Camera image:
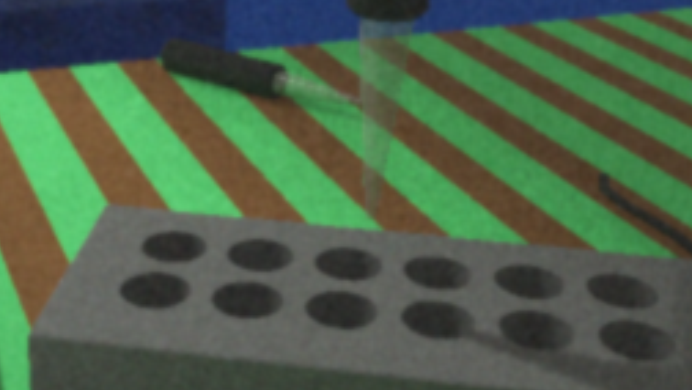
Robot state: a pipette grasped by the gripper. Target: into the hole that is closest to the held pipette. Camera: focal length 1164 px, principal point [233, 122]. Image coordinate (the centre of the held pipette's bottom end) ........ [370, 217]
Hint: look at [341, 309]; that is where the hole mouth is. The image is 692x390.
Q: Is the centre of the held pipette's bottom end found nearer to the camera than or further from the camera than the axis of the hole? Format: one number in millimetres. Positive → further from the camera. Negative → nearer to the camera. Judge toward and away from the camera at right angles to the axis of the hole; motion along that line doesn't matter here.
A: 3

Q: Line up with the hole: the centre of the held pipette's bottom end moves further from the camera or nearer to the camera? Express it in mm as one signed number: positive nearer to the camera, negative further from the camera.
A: 3

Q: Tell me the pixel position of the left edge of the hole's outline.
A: [305, 306]

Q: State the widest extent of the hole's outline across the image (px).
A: 73

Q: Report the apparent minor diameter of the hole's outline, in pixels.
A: 38

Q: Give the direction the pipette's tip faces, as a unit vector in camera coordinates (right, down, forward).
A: [-0.03, 0.93, 0.38]

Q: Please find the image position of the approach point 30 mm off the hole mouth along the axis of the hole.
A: [353, 144]

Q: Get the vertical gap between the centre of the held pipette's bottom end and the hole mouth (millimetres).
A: 16

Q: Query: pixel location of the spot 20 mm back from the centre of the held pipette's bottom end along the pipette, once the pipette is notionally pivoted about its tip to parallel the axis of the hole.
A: [379, 103]
